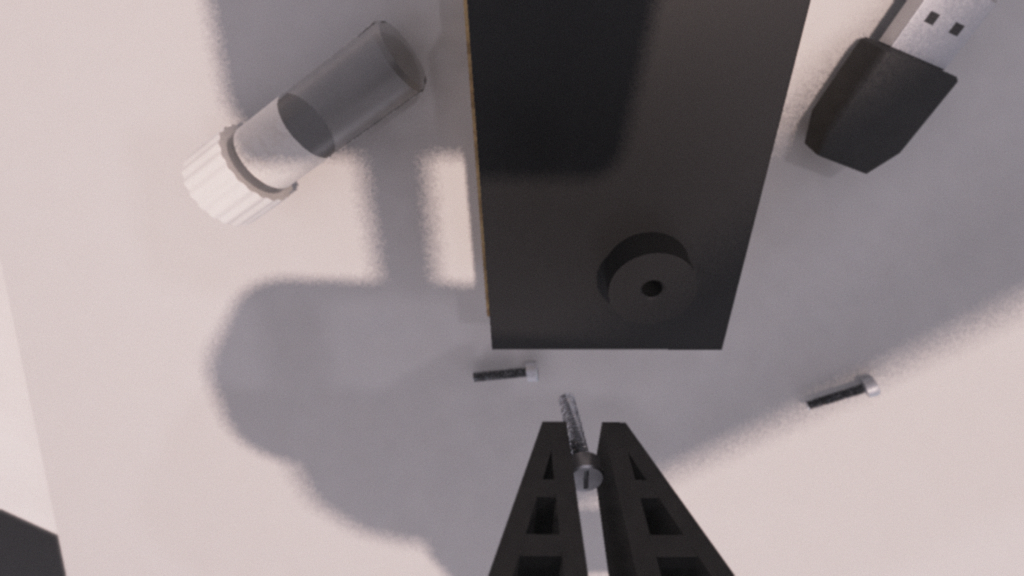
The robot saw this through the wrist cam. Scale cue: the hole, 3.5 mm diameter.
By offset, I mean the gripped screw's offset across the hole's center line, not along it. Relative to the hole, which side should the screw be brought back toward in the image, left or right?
Right
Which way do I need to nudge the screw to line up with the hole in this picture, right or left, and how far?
Right, 17.6 mm
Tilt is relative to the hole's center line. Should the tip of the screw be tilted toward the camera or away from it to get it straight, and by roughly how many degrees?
Toward the camera, 5.2°
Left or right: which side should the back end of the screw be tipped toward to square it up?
Left
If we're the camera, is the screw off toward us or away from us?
away from us
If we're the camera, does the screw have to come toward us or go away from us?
toward us
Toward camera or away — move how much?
15.5 mm toward the camera.
